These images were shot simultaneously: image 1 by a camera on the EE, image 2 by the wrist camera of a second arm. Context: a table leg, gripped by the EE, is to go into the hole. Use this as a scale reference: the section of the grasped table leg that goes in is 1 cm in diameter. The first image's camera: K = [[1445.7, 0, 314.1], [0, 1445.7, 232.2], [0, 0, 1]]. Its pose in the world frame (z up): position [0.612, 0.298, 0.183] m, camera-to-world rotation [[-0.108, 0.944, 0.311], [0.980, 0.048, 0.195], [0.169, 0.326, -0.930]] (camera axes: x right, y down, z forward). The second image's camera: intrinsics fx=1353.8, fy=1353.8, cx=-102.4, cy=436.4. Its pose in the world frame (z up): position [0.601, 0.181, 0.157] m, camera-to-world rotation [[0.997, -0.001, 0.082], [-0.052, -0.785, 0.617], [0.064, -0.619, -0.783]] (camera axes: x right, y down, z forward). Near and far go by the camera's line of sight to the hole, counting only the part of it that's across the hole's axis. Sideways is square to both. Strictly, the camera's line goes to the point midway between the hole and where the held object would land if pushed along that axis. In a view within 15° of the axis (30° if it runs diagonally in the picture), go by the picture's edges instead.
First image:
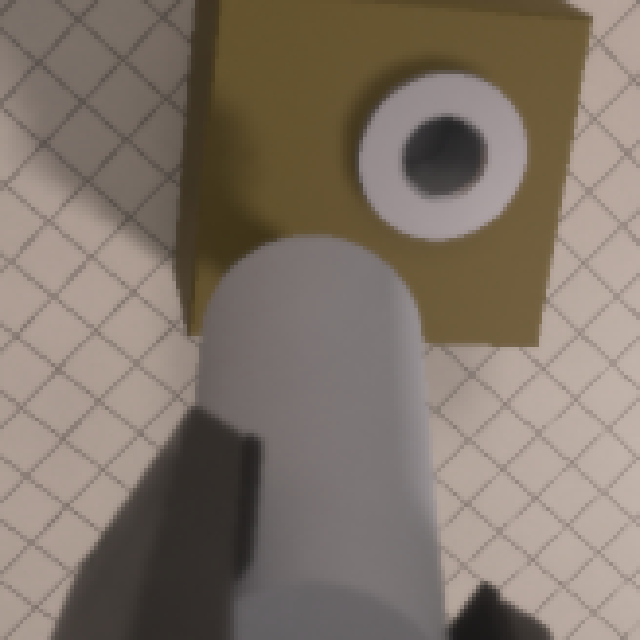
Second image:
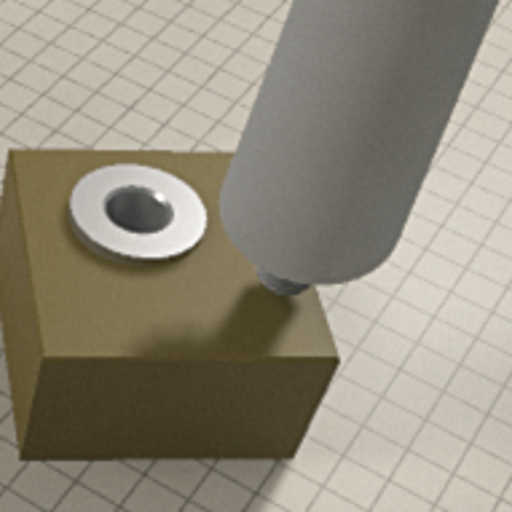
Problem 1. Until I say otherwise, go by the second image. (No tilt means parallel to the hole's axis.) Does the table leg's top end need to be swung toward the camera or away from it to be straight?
The top end needs to be swung away from the camera.
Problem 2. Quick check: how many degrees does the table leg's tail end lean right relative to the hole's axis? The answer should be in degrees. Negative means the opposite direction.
-0.9
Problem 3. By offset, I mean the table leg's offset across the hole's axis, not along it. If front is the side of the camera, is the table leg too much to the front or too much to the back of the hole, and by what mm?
Too much to the front, 5.9 mm.
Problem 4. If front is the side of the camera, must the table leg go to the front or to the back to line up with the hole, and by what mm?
To the back, 5.9 mm.
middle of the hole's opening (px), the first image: [443, 158]
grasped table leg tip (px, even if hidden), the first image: [311, 307]
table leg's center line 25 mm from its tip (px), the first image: [311, 363]
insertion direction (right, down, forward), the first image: [-0.17, -0.33, 0.93]
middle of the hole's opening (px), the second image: [138, 209]
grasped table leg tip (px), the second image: [285, 272]
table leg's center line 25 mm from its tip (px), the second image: [324, 175]
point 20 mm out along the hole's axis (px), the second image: [163, 115]
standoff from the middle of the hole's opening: 1.1 mm
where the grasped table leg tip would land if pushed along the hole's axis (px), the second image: [283, 276]
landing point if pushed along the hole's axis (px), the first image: [310, 304]
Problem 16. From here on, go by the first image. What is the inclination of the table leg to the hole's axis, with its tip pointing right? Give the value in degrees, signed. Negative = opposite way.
+9.7
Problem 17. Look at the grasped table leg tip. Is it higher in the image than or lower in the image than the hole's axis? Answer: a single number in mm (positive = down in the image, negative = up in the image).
+20.0
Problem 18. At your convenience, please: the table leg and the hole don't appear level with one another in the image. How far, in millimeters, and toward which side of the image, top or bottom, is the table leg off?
Toward the bottom, 20.0 mm
